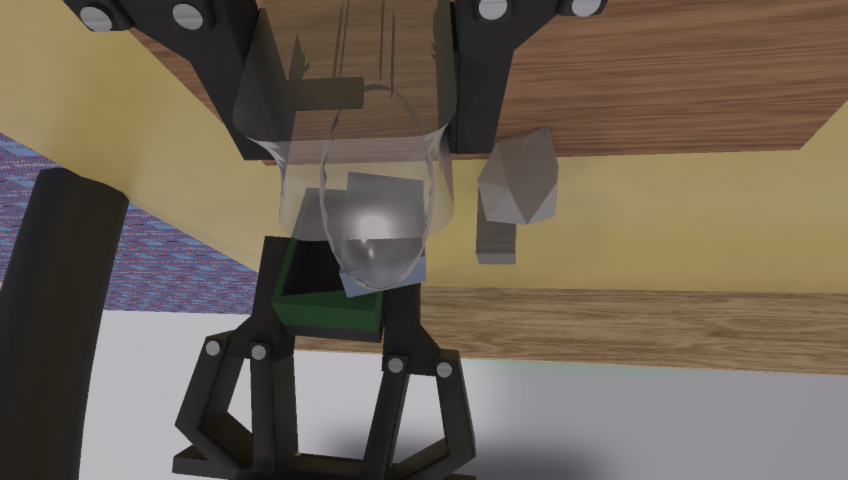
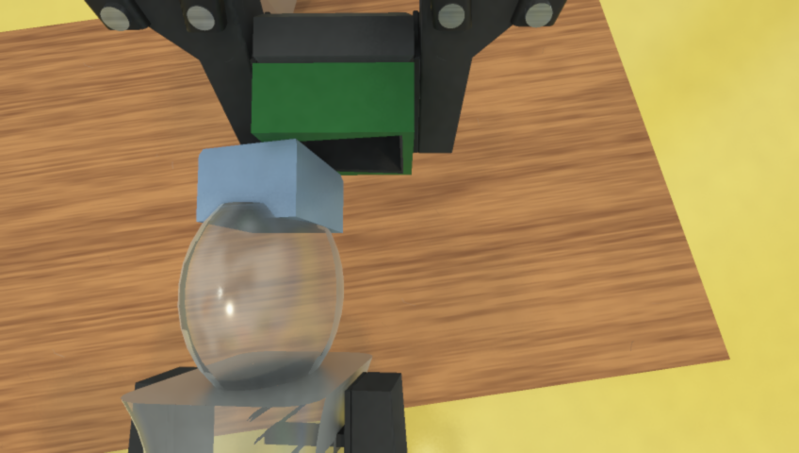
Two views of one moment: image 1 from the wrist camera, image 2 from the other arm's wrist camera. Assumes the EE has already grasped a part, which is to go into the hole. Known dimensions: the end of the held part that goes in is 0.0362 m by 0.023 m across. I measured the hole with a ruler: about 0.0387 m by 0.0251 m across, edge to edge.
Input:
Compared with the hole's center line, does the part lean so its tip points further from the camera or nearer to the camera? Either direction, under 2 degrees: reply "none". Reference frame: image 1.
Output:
none
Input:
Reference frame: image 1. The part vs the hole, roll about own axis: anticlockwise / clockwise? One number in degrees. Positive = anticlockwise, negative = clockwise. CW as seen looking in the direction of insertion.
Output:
+7
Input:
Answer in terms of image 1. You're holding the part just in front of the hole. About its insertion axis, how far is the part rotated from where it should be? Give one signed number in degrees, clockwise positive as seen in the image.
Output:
-7°
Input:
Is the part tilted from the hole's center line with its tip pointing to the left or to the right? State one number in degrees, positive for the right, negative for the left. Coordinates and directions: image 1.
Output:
+1
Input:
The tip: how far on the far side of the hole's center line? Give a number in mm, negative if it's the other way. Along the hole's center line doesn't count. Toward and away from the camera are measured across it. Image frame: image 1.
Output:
-5.7
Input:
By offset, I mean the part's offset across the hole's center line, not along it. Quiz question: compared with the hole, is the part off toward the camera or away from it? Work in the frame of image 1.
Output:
Toward it
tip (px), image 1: (388, 246)
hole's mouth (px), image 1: (337, 244)
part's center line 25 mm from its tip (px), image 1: (380, 197)
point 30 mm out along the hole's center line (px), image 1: (319, 180)
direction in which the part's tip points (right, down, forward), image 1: [0.03, 0.55, 0.83]
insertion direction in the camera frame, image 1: [0.03, 0.57, 0.82]
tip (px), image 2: (276, 161)
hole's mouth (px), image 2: (346, 158)
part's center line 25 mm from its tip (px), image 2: (273, 268)
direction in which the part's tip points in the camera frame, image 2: [-0.01, -0.99, 0.10]
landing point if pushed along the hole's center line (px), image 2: (276, 158)
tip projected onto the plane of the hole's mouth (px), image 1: (389, 248)
